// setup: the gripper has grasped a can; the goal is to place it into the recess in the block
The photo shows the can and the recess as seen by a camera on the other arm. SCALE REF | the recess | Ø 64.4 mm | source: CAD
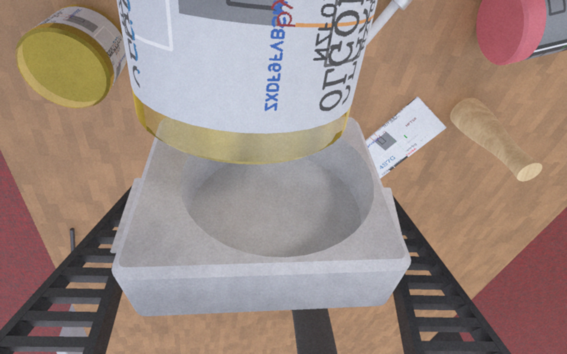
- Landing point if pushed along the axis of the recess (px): [247, 176]
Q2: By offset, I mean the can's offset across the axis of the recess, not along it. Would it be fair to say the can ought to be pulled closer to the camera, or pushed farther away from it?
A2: pushed
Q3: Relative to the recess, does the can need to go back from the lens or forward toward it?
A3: Back from the lens, 1 mm.
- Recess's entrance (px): [278, 173]
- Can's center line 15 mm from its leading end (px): [247, 56]
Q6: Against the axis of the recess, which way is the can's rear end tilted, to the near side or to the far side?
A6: Far side
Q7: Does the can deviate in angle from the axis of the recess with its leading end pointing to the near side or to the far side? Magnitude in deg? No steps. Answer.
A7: 8° to the near side
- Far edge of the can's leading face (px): [248, 78]
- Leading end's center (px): [245, 111]
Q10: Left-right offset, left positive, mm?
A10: 10 mm
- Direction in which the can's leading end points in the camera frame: [-0.11, 0.80, 0.59]
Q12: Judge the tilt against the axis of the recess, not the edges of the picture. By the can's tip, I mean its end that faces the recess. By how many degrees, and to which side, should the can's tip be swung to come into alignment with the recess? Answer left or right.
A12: 3 degrees, right
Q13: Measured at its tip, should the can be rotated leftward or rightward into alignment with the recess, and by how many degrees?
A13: Rightward, 3°
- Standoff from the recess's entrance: 25 mm
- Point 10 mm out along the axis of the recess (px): [279, 151]
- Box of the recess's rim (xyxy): [180, 118, 373, 256]
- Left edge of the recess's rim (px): [181, 171]
